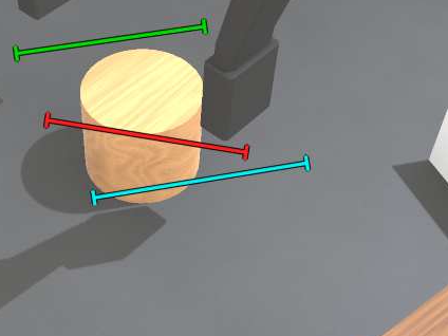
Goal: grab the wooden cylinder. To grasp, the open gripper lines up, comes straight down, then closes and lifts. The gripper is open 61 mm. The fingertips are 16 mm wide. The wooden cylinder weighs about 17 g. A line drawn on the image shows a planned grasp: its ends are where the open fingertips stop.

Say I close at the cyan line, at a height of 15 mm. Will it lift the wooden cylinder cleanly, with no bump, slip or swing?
No
